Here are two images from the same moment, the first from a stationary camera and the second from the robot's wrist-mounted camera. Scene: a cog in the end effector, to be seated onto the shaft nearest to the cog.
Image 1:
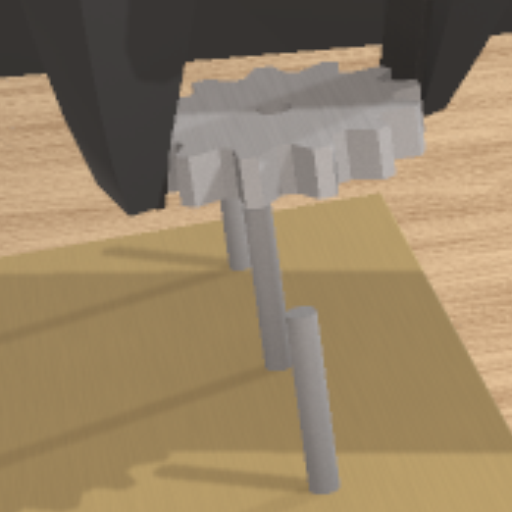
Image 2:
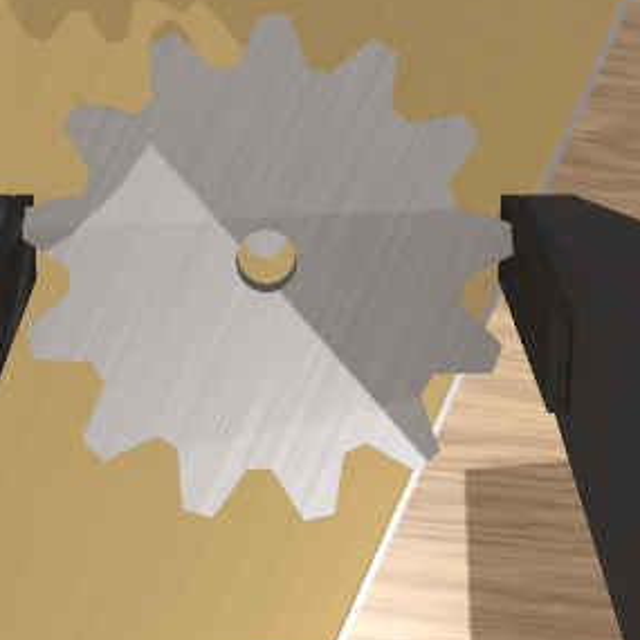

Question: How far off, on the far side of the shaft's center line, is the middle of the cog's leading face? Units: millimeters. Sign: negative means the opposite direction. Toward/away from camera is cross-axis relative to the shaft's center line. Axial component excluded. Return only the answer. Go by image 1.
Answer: 0.1
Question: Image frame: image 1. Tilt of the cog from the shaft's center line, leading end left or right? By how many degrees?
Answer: 0 degrees
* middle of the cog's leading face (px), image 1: [280, 156]
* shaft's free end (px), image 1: [300, 312]
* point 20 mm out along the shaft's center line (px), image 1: [284, 195]
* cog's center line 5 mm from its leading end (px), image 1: [276, 126]
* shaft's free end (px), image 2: [265, 235]
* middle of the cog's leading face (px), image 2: [266, 254]
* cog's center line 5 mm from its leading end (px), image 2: [266, 258]
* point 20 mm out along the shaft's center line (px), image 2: [264, 249]
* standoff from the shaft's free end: 26.4 mm
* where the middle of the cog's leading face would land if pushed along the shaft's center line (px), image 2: [266, 235]
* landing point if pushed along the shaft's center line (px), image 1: [301, 312]
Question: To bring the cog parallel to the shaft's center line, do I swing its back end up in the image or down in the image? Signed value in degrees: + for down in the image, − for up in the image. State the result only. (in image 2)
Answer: 0
